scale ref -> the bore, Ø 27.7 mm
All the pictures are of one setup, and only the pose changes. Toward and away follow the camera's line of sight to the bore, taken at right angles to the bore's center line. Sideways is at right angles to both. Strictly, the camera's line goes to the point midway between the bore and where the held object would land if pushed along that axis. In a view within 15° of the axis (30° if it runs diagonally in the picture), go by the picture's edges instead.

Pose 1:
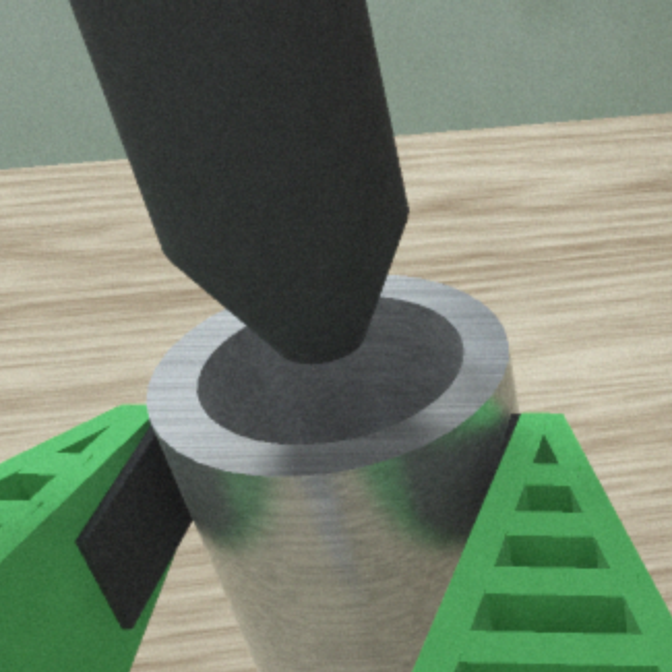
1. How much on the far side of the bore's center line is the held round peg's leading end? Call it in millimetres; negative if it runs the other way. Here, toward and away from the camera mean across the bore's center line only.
+0.3
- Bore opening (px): (333, 364)
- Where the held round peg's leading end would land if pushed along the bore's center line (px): (328, 363)

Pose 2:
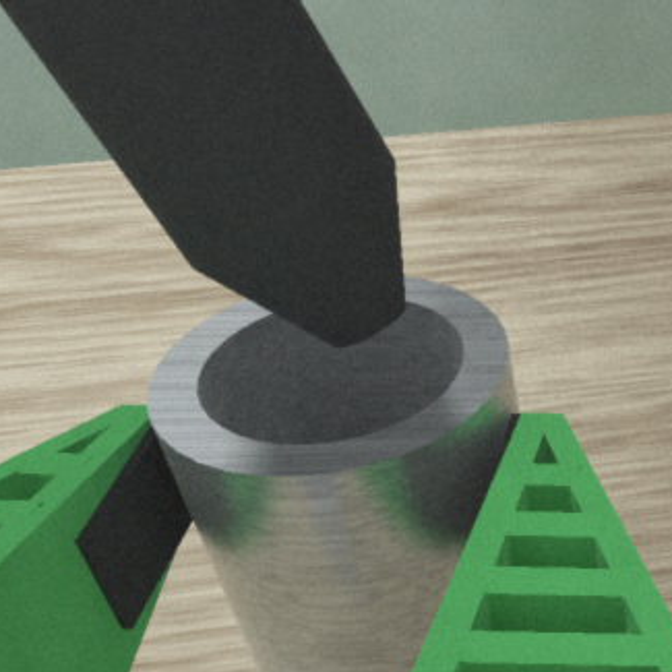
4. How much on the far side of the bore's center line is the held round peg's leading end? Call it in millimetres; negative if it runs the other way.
+3.0
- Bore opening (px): (333, 364)
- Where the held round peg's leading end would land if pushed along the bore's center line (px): (373, 340)

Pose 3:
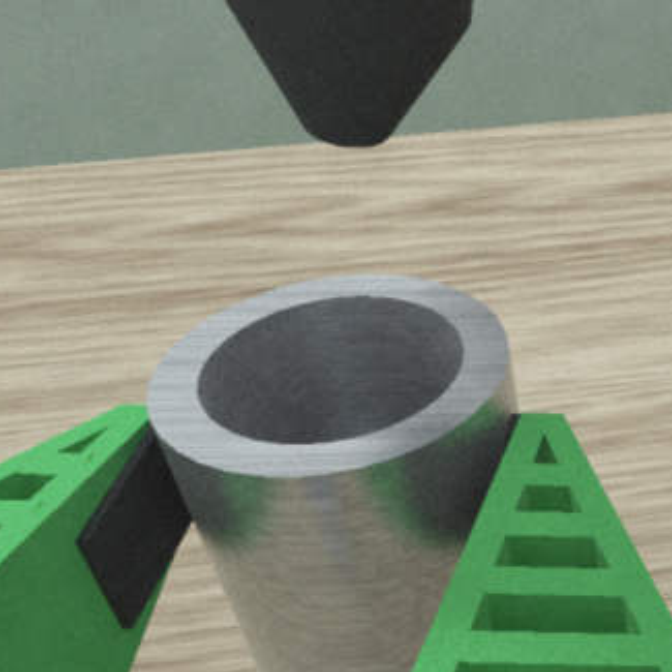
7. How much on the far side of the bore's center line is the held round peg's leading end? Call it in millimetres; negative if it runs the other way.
+11.8
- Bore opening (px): (333, 364)
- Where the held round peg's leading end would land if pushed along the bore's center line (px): (387, 296)

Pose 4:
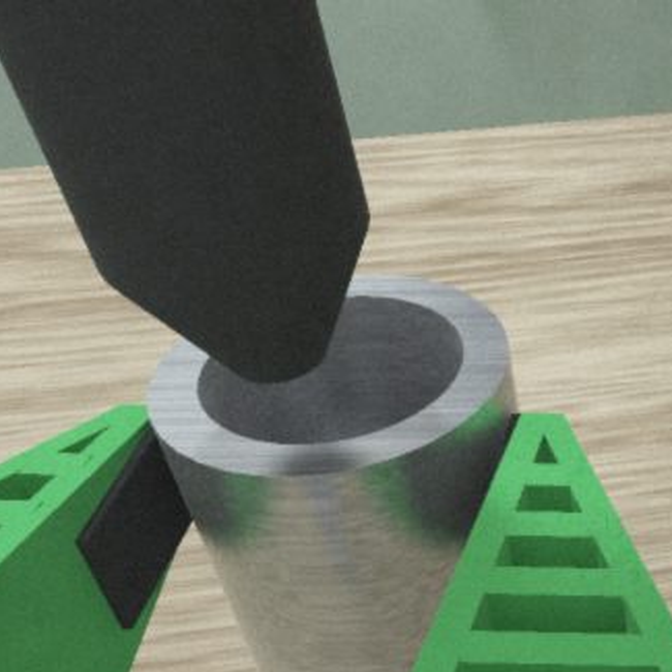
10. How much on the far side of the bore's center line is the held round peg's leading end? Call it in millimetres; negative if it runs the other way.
-7.5
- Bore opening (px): (333, 364)
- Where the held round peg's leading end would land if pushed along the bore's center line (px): (298, 413)

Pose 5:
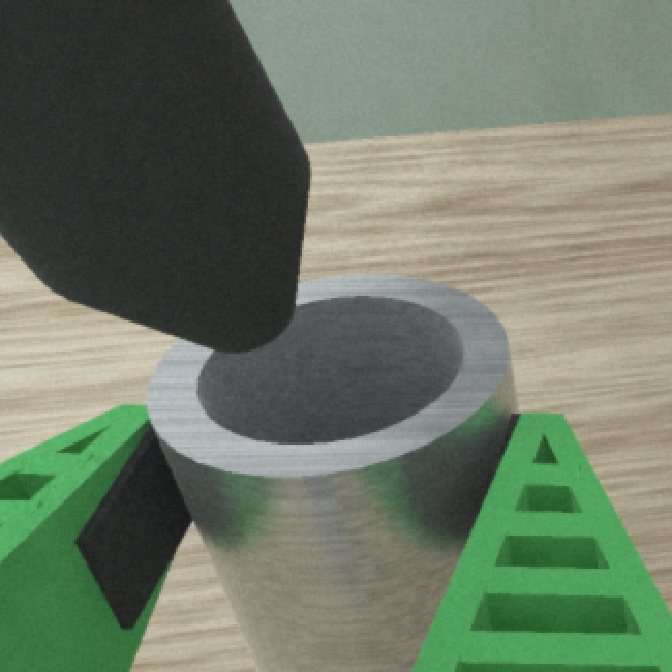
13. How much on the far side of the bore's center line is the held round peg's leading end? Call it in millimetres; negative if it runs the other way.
-10.1
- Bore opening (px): (333, 364)
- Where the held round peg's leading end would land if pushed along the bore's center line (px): (285, 432)

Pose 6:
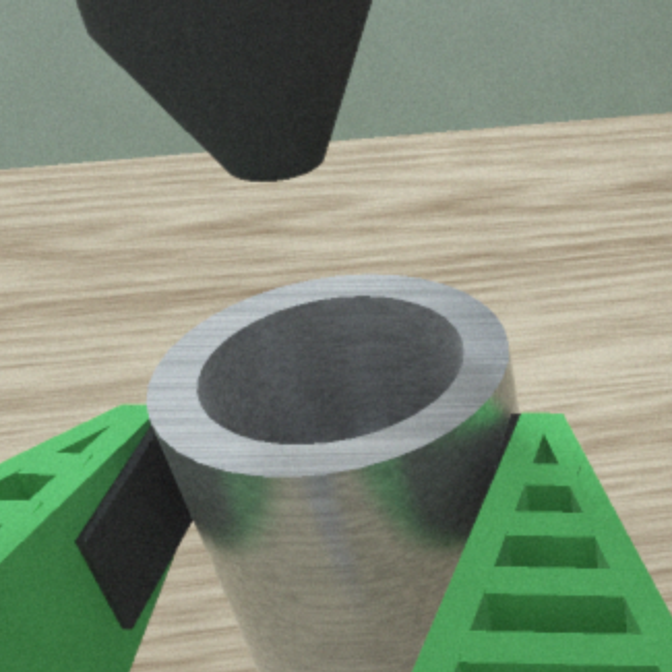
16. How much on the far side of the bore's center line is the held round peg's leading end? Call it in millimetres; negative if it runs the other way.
0.0
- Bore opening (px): (333, 364)
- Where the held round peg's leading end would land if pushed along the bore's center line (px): (333, 364)

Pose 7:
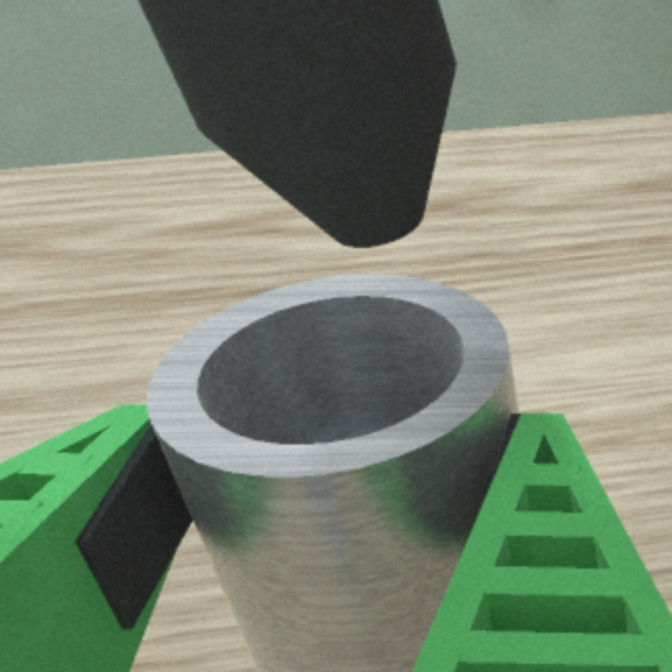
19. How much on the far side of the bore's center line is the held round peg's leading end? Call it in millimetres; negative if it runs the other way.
-3.3
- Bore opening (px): (333, 364)
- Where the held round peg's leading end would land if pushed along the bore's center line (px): (411, 366)

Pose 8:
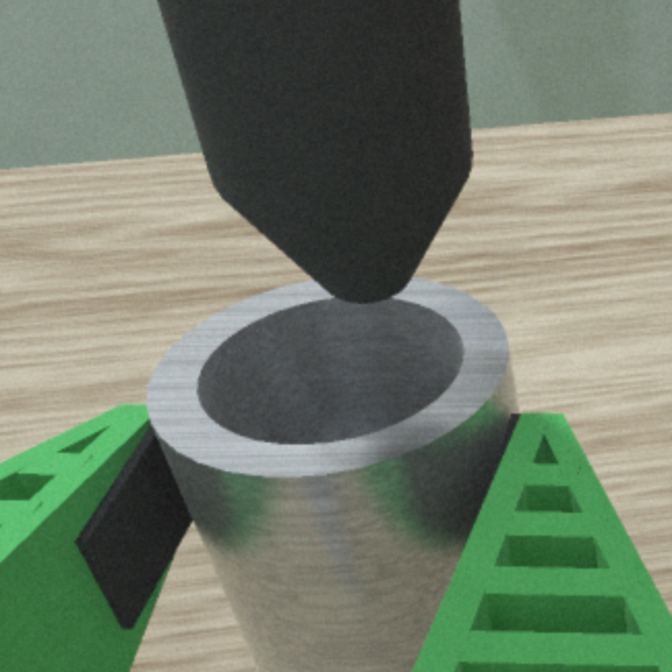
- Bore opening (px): (333, 364)
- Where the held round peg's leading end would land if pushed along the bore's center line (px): (388, 364)
